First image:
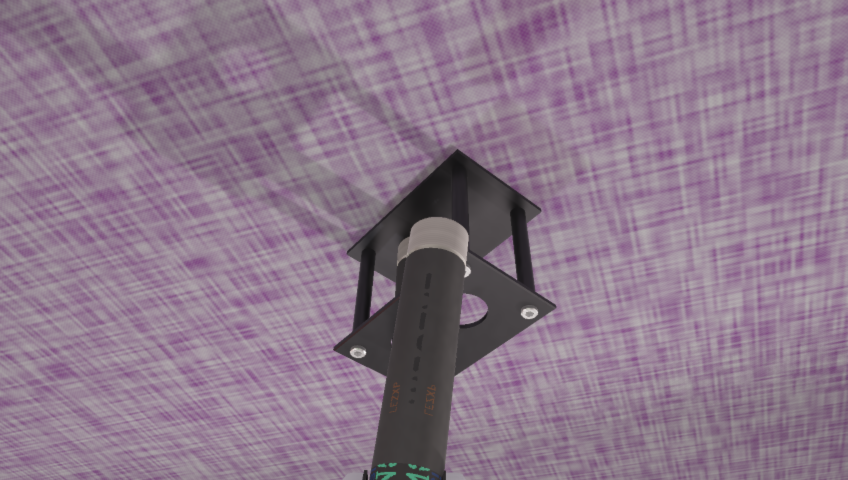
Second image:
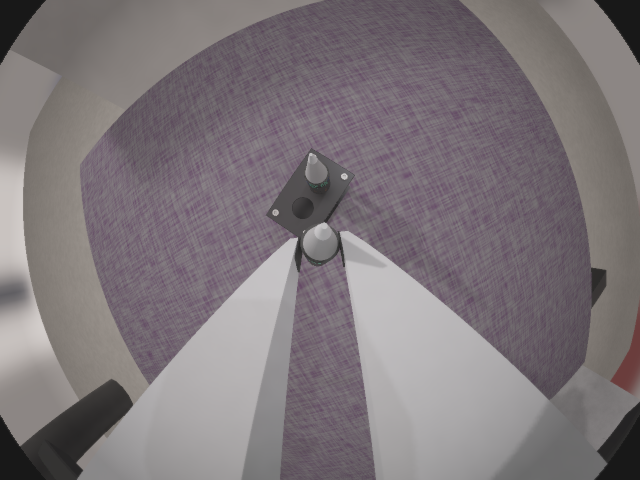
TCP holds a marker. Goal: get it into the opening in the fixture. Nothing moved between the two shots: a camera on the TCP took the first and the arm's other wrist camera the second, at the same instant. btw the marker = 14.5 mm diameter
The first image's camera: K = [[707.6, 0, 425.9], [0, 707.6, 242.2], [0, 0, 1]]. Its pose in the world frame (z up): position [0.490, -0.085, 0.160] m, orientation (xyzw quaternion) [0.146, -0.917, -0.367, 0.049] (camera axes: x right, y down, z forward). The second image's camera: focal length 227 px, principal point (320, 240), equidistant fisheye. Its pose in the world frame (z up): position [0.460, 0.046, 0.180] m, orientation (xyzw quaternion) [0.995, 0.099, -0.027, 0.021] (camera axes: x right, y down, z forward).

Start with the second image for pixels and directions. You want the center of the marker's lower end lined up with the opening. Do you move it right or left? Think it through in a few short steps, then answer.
Leading end at (317, 255), opening at (302, 208)
Gap along the axis ≈ 3.1 mm
Pushed straight in, it lands at (317, 255)
Its miss has a component of 15.0 px right
Scale that way ≈ 1.46 px/mm
Offset = 15.0 / 1.46 = 10.3 mm
Final answer: Left

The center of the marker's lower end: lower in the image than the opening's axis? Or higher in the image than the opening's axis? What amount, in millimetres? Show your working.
Leading end at (317, 255), opening at (302, 208)
Gap along the axis ≈ 3.1 mm
Pushed straight in, it lands at (317, 255)
Its miss has a component of 47.5 px down in the image
Scale that way ≈ 1.47 px/mm
Offset = 47.5 / 1.47 = 32.3 mm
Final answer: 32.3 mm lower

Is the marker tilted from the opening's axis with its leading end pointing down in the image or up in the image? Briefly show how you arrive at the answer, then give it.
Leading end at (317, 255)
50 mm back along its center line: (319, 248)
If it were straight, that would be at (309, 267)
The difference has a component of 18.8 px up in the image
At about 2.21 px/mm, that's 18.8 / 2.21 = 8.5 mm
Its back end leans asin(8.5 / 50) = 10° that way, so its leading end points down in the image
Final answer: Down
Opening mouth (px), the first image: (461, 311)
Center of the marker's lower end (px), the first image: (439, 232)
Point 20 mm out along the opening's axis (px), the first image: (463, 368)
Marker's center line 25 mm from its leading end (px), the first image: (428, 318)
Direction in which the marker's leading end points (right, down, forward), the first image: [0.12, -0.79, 0.60]
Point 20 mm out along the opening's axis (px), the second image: (298, 204)
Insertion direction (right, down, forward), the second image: [0.06, -0.04, 1.00]
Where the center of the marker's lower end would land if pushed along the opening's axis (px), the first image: (439, 224)

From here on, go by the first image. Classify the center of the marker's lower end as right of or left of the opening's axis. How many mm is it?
5.5 mm left

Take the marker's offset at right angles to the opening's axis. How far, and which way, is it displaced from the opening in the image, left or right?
5.5 mm left

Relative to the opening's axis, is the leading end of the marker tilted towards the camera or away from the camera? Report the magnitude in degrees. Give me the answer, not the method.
9° towards

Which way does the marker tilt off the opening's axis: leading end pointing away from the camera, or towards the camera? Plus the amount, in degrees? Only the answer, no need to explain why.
9° towards
